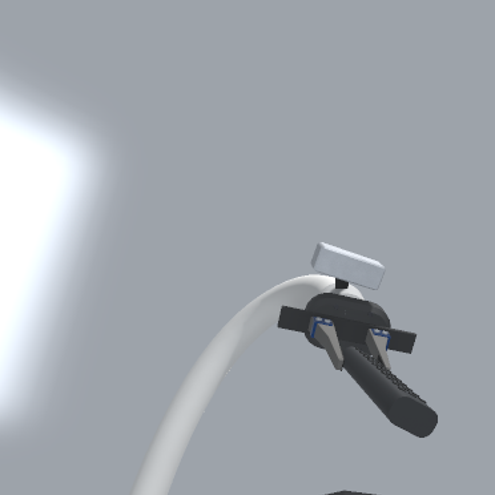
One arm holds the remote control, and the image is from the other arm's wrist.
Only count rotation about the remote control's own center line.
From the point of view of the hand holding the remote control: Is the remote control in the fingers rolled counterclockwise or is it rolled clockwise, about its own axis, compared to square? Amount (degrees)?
Counterclockwise, 18.4 degrees

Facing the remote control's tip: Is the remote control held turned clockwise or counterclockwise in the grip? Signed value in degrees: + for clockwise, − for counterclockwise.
18.4

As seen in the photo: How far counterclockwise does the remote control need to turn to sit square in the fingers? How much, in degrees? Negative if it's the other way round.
18.4
